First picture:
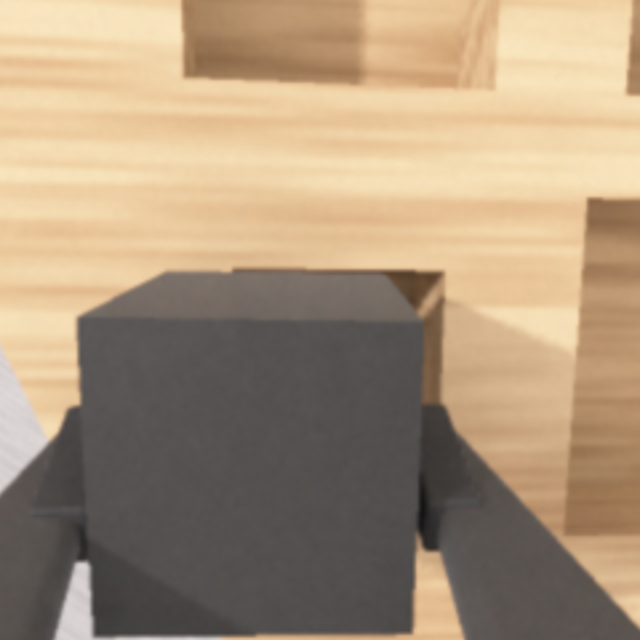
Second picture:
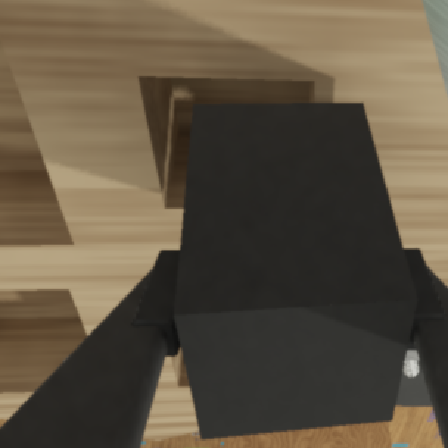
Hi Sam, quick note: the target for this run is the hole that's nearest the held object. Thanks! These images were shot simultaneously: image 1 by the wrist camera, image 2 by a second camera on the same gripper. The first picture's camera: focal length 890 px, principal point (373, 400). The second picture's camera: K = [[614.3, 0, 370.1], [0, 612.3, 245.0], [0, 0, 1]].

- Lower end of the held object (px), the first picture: (276, 378)
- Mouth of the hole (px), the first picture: (339, 374)
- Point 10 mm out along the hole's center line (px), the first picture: (344, 385)
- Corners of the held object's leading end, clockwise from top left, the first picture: (166, 270), (384, 274), (379, 479), (173, 478)
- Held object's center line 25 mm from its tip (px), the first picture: (269, 413)
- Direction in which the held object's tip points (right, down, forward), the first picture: [-0.06, -0.23, 0.97]
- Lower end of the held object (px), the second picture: (281, 170)
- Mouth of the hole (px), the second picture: (234, 149)
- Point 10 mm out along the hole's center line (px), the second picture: (231, 175)
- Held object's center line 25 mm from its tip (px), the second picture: (287, 243)
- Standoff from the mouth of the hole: 7 mm
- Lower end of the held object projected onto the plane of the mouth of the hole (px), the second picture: (281, 152)
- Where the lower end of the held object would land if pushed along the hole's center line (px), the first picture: (276, 370)

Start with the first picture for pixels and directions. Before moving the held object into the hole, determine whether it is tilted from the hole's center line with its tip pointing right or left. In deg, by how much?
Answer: 4° right

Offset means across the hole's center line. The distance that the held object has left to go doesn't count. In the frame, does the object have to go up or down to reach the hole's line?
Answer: It has to go down in the frame.

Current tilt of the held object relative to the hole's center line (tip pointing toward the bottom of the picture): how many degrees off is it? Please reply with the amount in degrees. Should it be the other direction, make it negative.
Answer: -1
